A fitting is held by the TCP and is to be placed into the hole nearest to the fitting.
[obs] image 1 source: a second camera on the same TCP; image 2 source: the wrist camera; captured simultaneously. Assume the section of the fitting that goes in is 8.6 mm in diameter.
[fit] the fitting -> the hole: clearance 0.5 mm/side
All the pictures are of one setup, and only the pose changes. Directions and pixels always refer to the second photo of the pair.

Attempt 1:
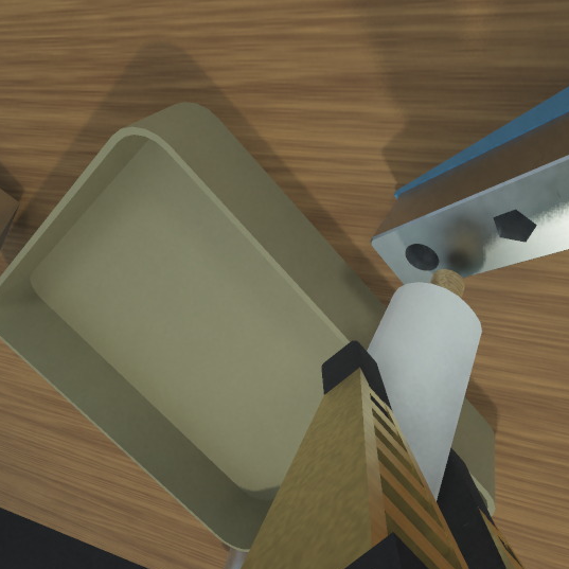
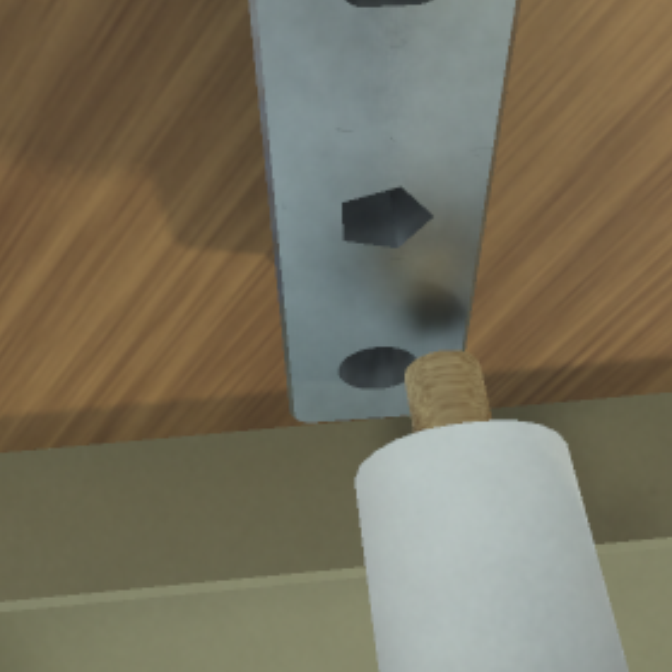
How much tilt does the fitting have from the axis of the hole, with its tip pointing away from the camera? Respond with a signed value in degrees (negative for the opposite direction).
0
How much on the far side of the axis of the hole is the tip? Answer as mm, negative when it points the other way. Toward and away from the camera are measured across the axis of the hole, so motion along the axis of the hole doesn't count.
-5.0
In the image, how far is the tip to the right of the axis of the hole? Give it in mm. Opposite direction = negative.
7.3

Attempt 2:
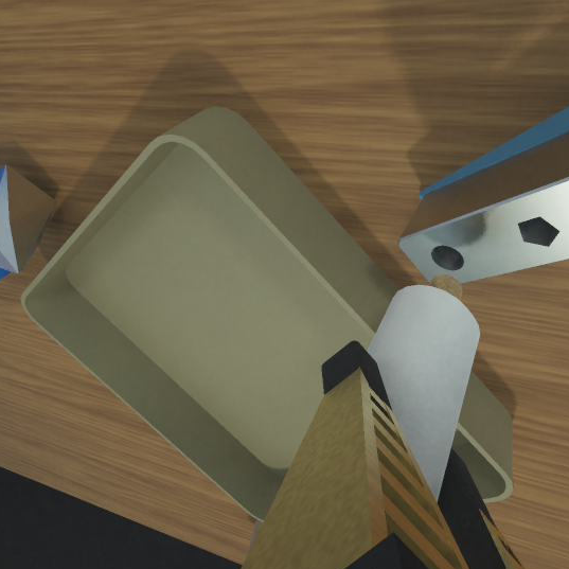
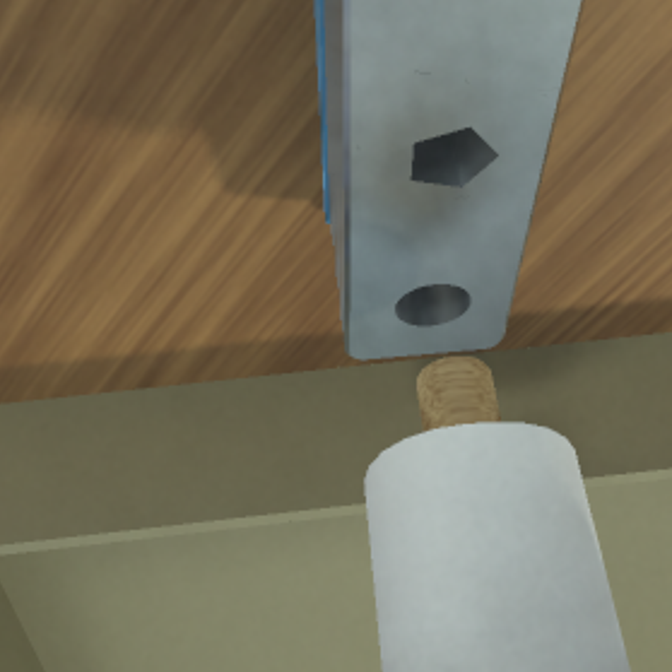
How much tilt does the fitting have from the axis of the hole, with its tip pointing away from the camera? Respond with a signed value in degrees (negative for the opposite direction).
5
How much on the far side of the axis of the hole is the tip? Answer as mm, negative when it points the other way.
-4.1
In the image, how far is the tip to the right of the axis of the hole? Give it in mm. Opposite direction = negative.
0.9

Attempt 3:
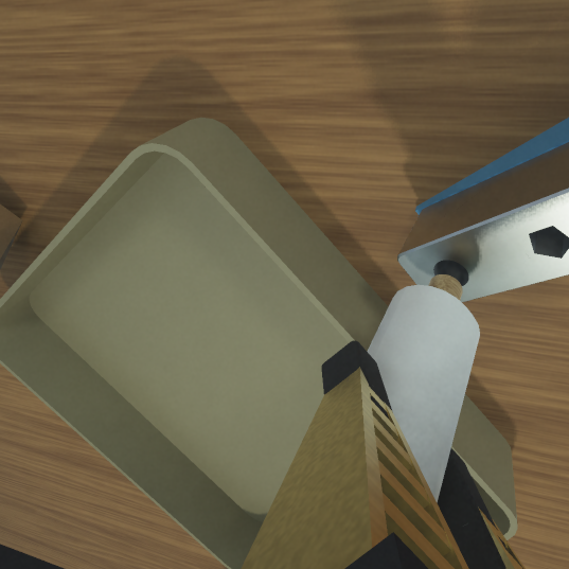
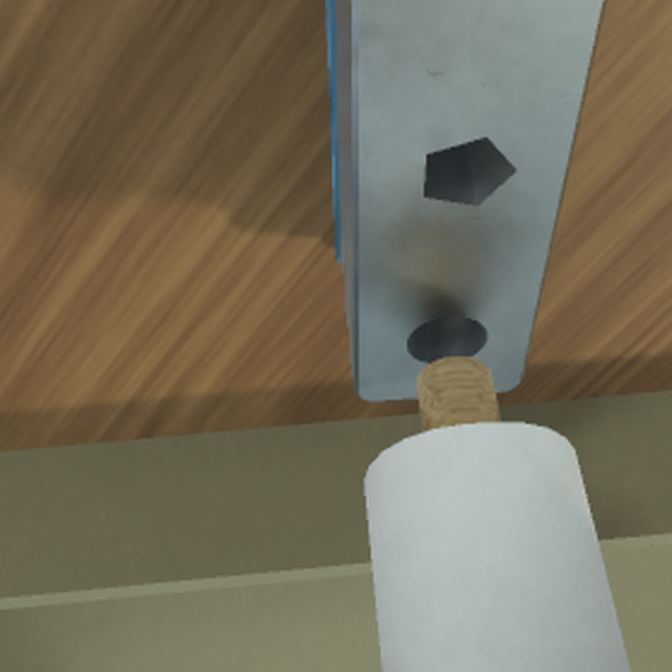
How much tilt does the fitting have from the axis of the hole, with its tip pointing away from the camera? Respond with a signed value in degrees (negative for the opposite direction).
0
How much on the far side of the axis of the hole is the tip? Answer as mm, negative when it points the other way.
0.0
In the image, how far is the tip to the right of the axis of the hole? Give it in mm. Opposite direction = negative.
0.0

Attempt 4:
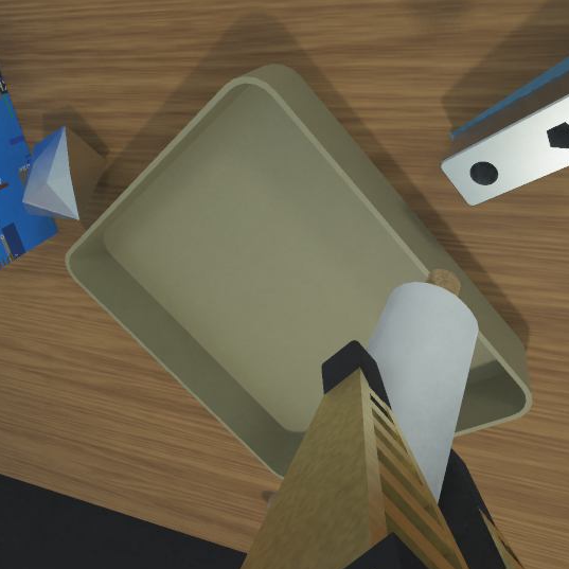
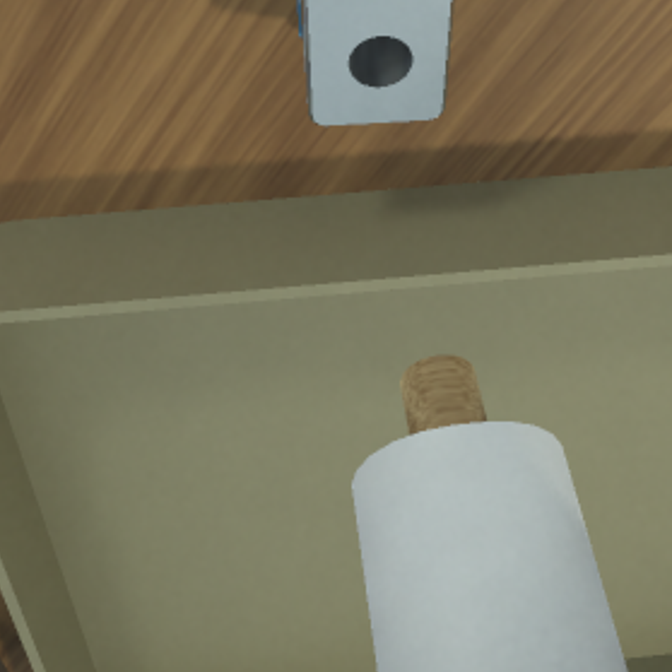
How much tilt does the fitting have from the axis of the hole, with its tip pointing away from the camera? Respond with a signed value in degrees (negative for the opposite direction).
-1
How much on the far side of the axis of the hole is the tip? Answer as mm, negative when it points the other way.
1.1
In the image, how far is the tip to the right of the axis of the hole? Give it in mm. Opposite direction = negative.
0.9

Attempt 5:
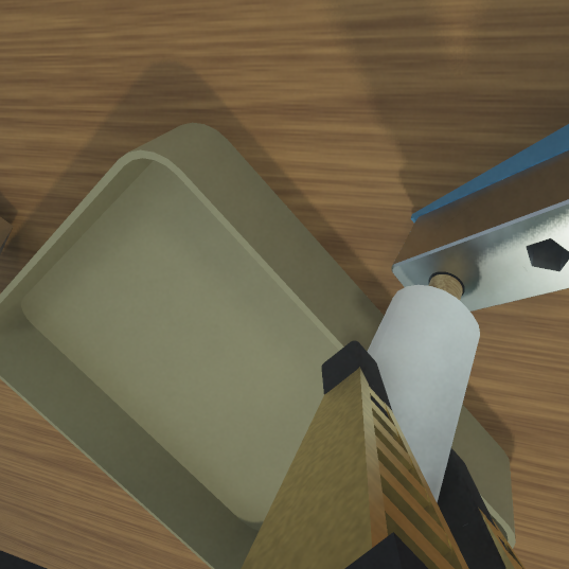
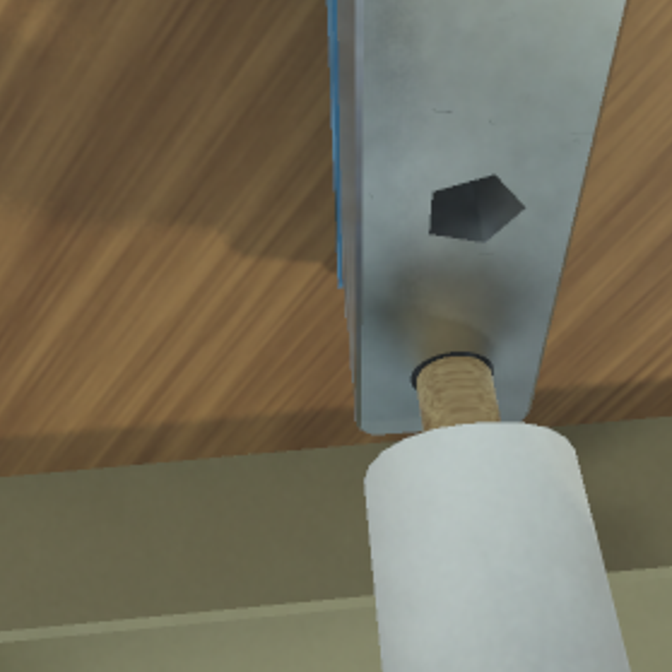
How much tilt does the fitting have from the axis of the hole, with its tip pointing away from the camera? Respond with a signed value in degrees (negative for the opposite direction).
0
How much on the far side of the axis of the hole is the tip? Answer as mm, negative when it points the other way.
0.0
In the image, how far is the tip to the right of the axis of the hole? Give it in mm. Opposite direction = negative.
0.1

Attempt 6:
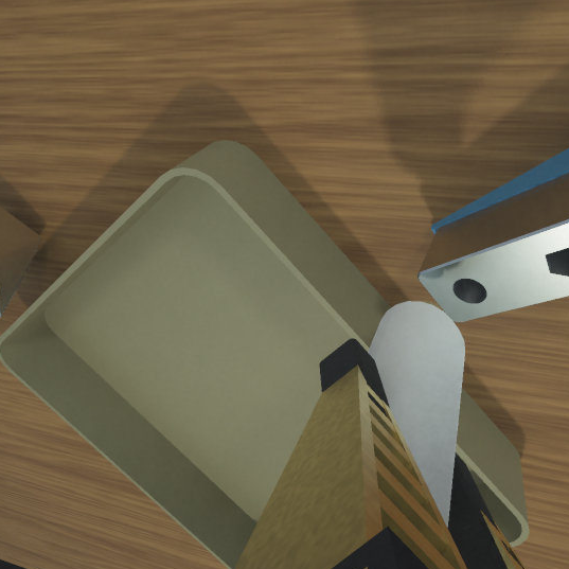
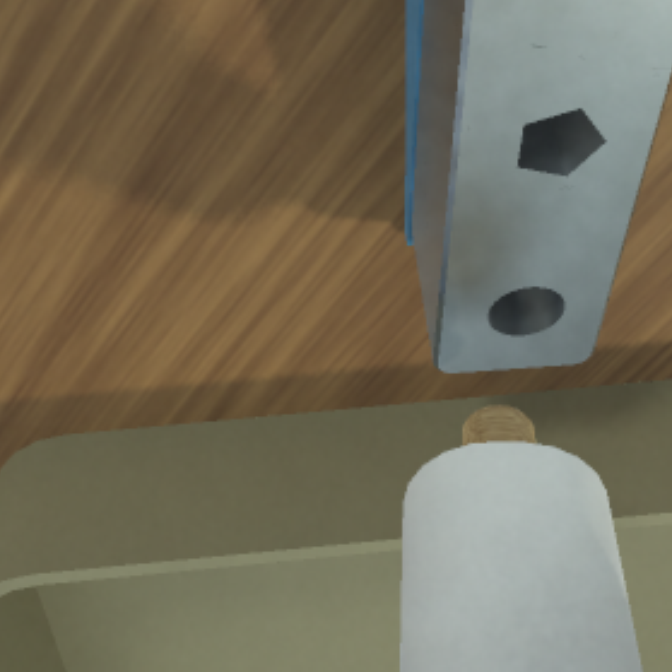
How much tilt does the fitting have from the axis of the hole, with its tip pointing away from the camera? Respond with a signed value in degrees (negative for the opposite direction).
15
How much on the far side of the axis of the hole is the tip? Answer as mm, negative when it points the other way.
6.6
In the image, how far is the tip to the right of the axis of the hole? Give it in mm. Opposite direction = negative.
-6.5
